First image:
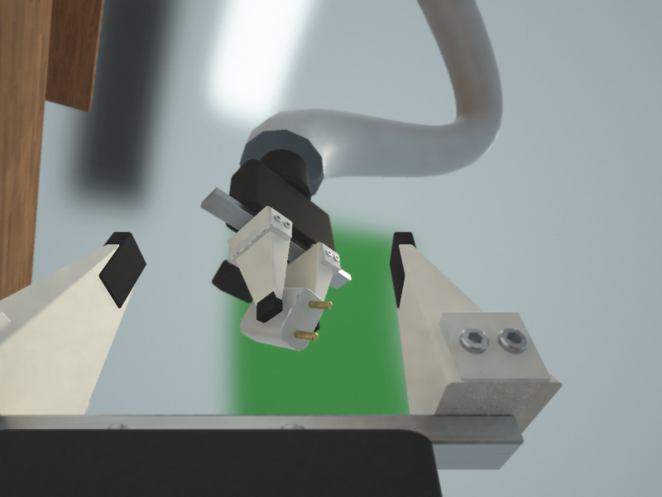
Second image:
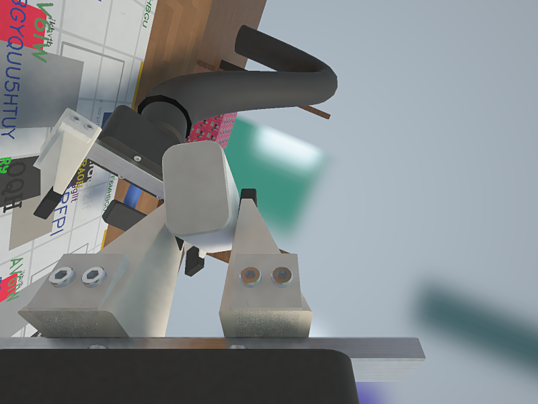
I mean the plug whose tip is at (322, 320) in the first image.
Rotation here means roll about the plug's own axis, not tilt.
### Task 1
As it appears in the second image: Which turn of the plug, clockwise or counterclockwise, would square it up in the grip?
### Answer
clockwise
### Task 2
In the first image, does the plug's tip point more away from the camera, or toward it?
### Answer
toward
